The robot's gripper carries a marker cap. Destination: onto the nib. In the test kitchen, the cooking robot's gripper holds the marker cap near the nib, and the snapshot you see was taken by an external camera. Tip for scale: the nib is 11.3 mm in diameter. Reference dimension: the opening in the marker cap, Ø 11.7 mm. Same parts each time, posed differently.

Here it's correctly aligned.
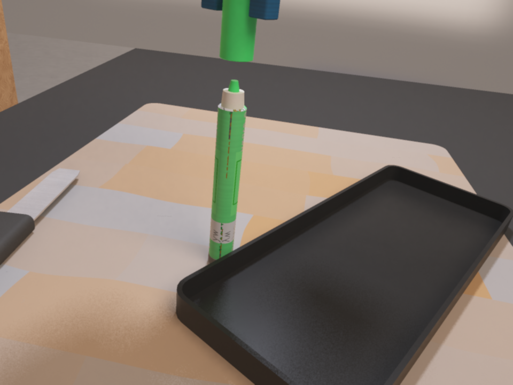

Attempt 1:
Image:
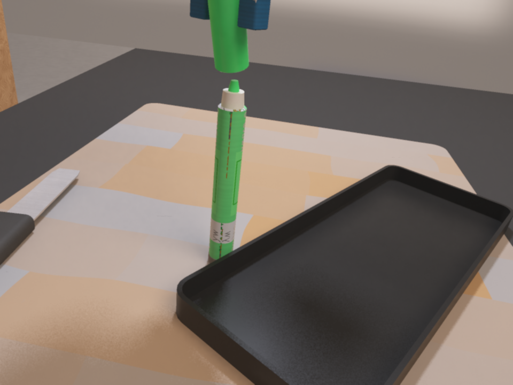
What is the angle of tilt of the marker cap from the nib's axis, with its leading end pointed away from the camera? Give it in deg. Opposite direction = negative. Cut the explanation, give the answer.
+13
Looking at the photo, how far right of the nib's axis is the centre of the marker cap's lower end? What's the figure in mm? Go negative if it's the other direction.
-1.7
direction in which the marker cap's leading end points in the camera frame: [0.04, 0.76, 0.65]

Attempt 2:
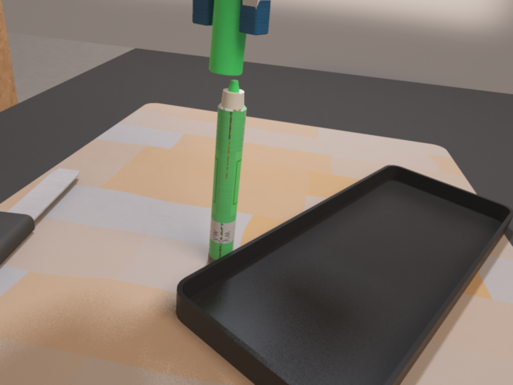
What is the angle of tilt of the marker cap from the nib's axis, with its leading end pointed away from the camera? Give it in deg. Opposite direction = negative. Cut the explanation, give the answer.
0
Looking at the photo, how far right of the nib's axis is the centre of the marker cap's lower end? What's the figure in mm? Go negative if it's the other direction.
-4.5
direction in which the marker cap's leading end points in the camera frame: [-0.13, 0.88, 0.46]

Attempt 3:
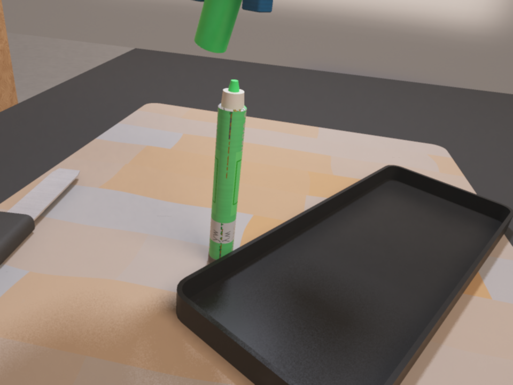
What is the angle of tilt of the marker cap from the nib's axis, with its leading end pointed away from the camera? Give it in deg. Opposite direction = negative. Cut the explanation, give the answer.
+13
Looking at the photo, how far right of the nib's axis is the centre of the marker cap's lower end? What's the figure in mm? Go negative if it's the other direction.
-12.4
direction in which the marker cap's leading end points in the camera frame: [-0.34, 0.72, 0.60]

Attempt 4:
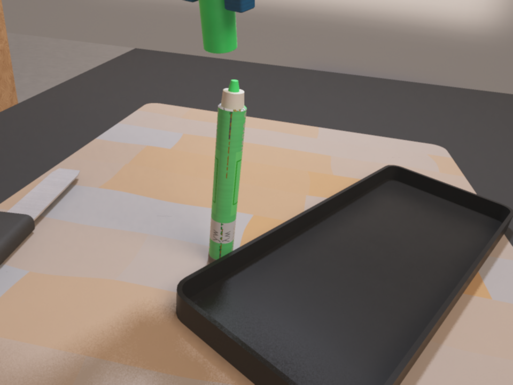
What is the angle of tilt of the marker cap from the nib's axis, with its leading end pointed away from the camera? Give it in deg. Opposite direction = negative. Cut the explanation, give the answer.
+11
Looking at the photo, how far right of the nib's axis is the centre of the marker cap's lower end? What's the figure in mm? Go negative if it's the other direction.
-7.6
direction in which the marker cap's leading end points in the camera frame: [0.03, 0.77, 0.63]

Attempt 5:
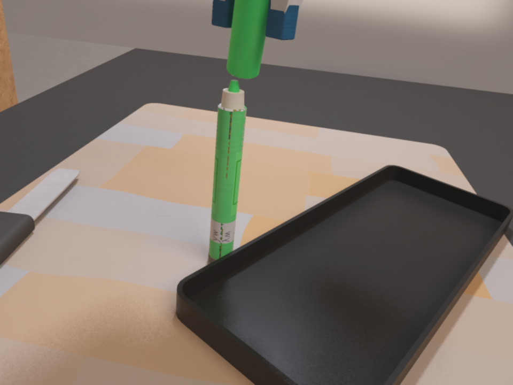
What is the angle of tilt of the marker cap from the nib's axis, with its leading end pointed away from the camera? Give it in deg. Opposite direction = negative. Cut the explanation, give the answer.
+17
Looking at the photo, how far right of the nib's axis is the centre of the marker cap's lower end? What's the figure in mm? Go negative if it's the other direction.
+3.5
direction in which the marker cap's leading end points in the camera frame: [-0.16, 0.70, 0.70]

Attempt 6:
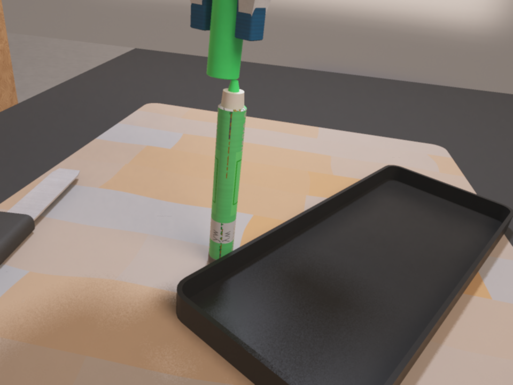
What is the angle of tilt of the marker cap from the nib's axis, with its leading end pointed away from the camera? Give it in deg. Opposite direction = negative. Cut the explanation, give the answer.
-2
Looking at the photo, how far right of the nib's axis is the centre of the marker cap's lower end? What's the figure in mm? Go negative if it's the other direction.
-5.8
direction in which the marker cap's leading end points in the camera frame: [-0.13, 0.89, 0.43]

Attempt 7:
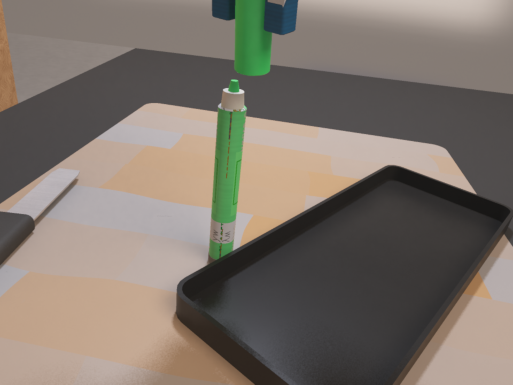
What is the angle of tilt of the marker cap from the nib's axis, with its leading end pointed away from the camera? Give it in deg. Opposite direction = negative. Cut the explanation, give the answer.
+9
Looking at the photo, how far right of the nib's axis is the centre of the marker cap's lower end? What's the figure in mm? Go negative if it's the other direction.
+7.5
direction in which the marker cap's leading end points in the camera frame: [-0.04, 0.80, 0.59]
